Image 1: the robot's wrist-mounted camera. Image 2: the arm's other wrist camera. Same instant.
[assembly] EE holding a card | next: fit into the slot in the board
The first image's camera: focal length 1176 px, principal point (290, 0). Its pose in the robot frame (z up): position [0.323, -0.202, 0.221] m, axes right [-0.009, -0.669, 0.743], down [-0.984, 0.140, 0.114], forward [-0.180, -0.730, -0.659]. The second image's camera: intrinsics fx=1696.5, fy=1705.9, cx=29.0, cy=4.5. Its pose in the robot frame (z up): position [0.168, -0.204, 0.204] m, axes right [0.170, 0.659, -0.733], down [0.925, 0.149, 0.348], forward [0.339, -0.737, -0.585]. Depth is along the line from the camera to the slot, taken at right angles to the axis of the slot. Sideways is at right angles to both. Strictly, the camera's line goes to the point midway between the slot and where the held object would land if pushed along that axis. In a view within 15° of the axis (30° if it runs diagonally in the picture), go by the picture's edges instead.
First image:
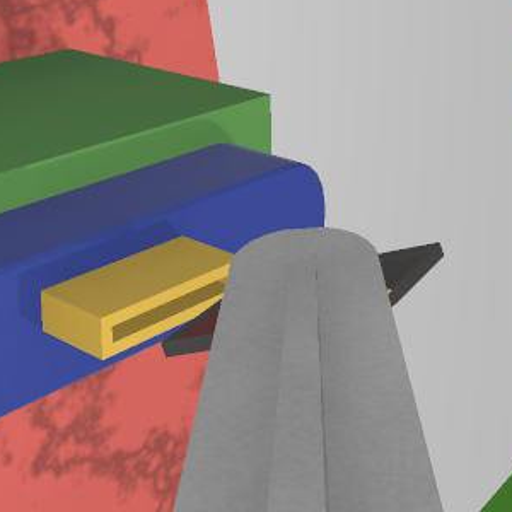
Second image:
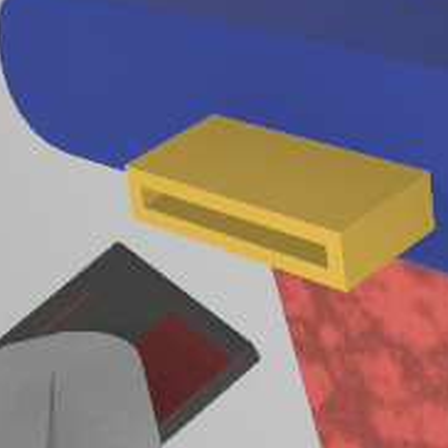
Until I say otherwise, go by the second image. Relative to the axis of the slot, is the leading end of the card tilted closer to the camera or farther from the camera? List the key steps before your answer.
If it were straight, the card would be seen about 54° from end-on
It's seen about 79° from end-on
Its rear end leans 79 - 54 = 25° farther from the camera, so its leading end points closer to the camera
So: Closer
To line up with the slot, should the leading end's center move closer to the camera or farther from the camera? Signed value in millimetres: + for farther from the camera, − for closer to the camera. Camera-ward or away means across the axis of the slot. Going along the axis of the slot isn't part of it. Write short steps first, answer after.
The second image: leading end at (186, 295), slot at (229, 225)
The first image: leading end at (208, 315), slot at (176, 306)
Let g be the gap along the axis, d the offset away from the second image's camera, and s the offset downward in the second image
s ≈ 3.3 mm
In the second image it looks 7.0 mm out along the axis: 0.79 g + 0.62 d - 0.01 s = 7.0
In the first image it looks -0.5 mm across the axis (down is positive): -0.95 d - 0.31 s = -0.5
Solving: g = 9.3 mm, d = -0.6 mm
So: 0.6
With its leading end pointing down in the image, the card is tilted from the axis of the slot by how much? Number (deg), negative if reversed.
-7
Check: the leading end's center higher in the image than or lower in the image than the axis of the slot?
Lower
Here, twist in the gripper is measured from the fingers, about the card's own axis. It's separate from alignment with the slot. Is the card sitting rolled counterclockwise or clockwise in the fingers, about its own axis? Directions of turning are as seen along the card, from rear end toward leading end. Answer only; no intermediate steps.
Clockwise
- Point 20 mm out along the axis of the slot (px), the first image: (276, 347)
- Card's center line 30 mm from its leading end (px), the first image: (397, 282)
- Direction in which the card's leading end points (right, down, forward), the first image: [-0.84, 0.27, 0.47]
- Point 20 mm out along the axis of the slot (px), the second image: (84, 318)
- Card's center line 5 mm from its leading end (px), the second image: (146, 329)
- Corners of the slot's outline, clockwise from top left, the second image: (140, 185), (325, 245), (328, 269), (143, 207)
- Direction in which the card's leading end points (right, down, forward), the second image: [0.77, -0.59, 0.23]
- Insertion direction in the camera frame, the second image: [0.73, -0.35, 0.58]
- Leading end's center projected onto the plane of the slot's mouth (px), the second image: (251, 252)
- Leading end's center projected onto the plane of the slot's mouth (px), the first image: (163, 296)
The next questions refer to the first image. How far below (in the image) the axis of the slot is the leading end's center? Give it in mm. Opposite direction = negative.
-0.5
